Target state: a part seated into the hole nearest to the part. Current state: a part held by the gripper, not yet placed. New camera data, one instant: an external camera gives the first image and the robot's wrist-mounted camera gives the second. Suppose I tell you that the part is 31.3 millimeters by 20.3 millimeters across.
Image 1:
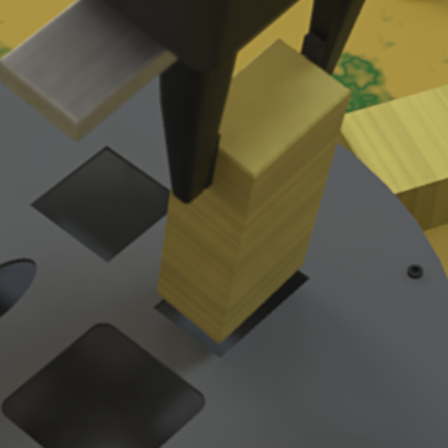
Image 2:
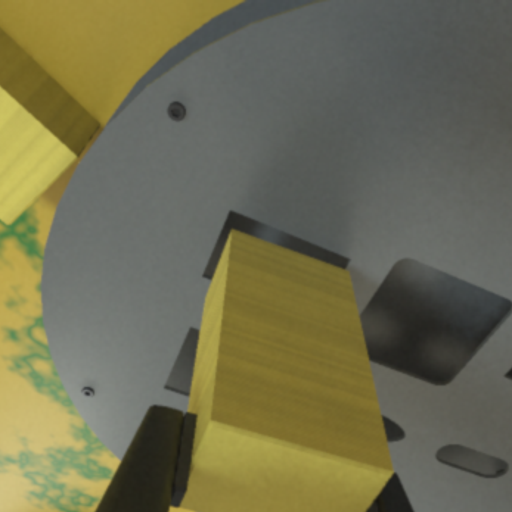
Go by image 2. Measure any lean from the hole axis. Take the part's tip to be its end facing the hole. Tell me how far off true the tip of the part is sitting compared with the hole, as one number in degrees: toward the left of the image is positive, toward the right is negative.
4°
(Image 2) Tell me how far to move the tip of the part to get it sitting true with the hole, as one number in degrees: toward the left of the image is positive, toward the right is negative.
-4°
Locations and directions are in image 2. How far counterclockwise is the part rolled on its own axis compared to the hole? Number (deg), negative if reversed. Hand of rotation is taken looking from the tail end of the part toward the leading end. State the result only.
1
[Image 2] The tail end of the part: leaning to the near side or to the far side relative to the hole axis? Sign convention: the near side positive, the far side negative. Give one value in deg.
8
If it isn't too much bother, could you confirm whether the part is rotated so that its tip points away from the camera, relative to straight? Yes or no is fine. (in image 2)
Yes
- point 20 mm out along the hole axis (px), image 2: (268, 315)
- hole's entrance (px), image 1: (232, 292)
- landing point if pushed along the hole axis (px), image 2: (278, 269)
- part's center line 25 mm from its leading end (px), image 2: (277, 337)
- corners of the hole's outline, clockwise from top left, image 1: (153, 307), (243, 231), (310, 278), (220, 358)
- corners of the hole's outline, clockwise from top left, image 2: (230, 209), (351, 259), (314, 319), (201, 276)
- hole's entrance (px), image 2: (275, 268)
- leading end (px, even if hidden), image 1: (230, 279)
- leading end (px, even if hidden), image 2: (276, 283)
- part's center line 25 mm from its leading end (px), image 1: (241, 224)
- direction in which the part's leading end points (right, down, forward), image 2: [-0.03, -0.58, 0.82]
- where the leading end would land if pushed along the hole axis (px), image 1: (229, 295)
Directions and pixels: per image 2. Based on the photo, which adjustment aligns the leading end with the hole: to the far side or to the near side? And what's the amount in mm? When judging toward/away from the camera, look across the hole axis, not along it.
0.2 mm to the near side
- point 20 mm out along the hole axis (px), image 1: (233, 241)
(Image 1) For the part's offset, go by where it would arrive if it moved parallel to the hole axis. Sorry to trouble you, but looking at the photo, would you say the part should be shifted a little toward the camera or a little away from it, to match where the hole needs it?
away
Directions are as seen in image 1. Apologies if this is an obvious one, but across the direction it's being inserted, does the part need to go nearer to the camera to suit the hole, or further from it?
further
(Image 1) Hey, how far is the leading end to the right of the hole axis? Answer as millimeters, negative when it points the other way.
-0.6
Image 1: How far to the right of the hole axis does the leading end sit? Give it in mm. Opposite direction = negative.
-0.6
